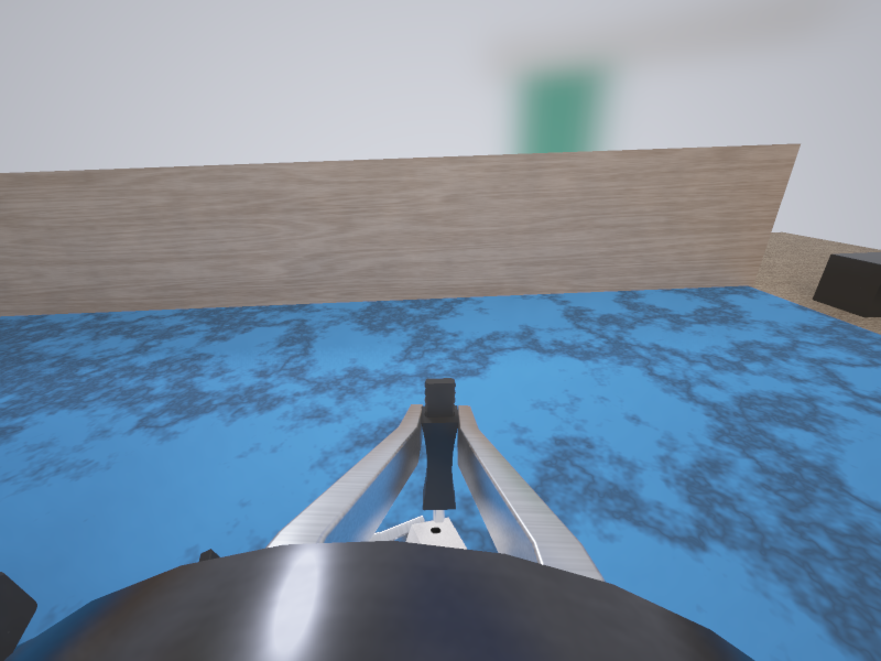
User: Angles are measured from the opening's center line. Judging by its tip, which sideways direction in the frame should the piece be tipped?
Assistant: Left
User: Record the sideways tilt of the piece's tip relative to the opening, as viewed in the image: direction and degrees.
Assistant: Right, 13°
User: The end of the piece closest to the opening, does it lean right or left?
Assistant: It leans right.
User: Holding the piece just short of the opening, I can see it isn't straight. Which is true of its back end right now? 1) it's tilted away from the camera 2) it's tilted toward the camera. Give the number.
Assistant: 2
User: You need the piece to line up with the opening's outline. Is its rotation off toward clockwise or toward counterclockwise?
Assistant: It's off toward clockwise.
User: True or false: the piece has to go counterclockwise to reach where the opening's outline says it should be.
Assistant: True.
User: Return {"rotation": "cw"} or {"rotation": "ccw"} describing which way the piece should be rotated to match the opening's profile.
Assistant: {"rotation": "ccw"}
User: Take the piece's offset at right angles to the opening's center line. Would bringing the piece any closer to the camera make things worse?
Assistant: Yes
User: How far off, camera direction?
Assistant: 4 mm too close to the camera.
